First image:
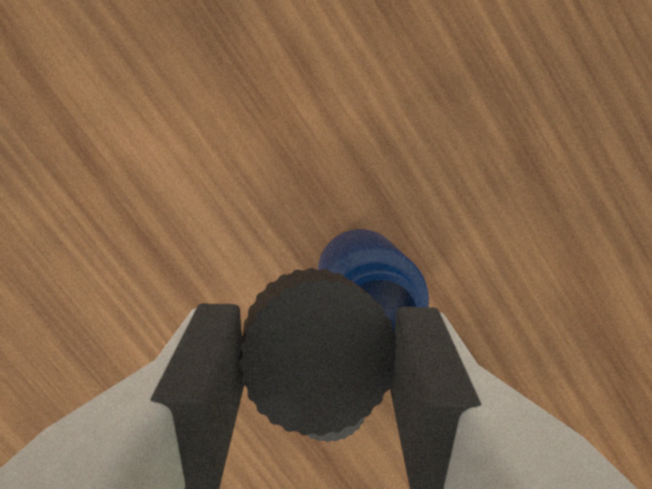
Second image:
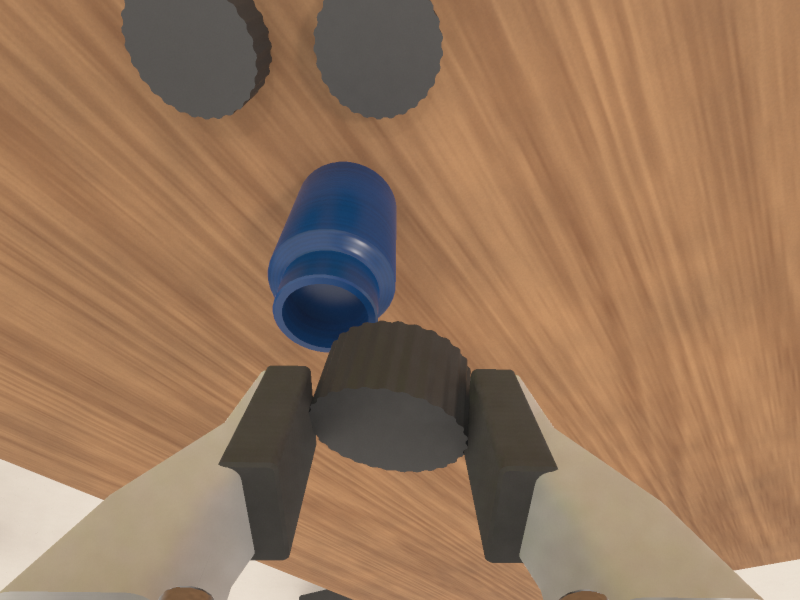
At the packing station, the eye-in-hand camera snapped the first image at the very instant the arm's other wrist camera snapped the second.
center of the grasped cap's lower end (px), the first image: [311, 334]
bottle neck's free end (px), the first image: [379, 317]
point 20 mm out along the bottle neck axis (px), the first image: [391, 346]
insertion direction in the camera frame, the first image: [-0.01, -0.16, 0.99]
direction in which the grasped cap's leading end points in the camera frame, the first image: [-0.17, -0.09, 0.98]
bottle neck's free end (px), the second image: [325, 318]
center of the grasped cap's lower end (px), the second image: [398, 370]
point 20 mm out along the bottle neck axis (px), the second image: [313, 378]
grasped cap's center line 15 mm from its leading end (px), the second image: [387, 428]
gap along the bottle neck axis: 16.2 mm
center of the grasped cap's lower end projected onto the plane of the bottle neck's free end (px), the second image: [398, 322]
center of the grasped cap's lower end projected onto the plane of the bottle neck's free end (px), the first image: [312, 312]
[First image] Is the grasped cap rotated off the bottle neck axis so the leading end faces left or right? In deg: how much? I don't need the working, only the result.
left, 10 deg
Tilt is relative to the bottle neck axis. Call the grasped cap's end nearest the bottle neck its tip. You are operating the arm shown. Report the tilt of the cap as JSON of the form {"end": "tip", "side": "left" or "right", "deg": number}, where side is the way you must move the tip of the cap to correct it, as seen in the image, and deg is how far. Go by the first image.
{"end": "tip", "side": "right", "deg": 10}
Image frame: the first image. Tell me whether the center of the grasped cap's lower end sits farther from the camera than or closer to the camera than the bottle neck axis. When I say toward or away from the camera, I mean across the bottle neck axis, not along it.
closer
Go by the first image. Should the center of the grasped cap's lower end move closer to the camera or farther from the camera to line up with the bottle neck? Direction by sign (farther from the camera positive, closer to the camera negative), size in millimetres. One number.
4.9
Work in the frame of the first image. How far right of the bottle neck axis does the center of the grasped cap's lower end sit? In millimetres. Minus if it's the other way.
-18.5
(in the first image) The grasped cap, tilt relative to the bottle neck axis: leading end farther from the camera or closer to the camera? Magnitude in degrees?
farther, 2 deg
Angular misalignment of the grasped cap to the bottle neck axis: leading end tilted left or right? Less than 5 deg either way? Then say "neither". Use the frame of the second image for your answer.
right
